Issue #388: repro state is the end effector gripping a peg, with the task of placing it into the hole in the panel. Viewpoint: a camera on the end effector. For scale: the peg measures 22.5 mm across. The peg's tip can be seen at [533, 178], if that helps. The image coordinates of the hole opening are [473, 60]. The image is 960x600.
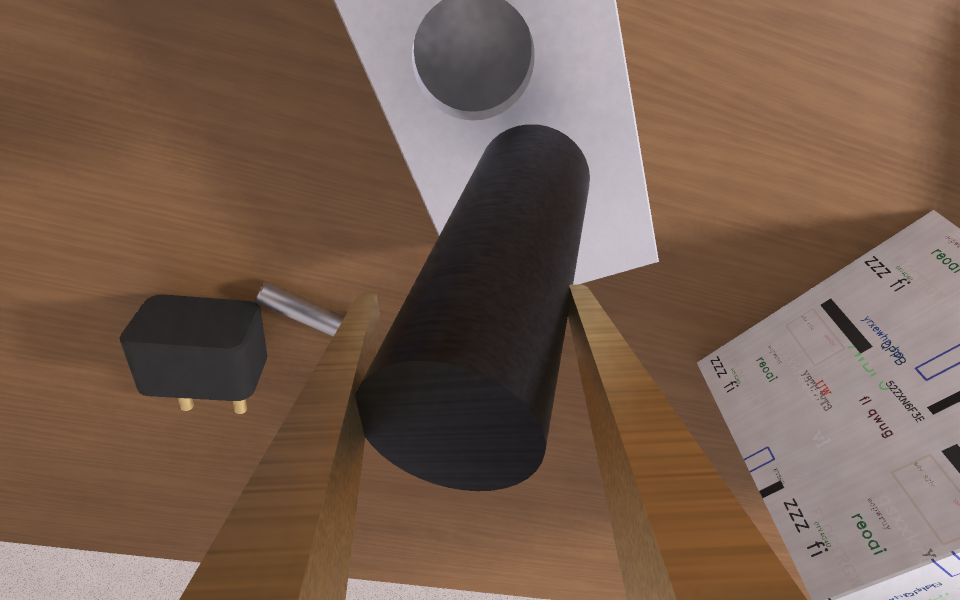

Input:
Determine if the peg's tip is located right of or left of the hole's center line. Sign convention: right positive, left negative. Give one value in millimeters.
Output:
7.4
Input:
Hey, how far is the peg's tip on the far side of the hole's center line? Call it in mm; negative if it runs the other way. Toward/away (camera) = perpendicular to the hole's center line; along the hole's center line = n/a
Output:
19.9
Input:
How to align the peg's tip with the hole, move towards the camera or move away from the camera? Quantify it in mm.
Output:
19.9 mm towards
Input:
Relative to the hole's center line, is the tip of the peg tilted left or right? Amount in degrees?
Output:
14.9 deg right
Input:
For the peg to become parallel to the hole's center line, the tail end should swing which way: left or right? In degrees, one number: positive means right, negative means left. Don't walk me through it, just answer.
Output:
14.9
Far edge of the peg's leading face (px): [540, 227]
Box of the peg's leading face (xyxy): [478, 124, 589, 227]
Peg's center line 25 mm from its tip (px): [510, 246]
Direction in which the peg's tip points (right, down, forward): [0.22, -0.61, 0.76]
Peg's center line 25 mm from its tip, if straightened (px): [549, 246]
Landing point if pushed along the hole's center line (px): [524, 142]
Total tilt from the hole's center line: 15.1 deg
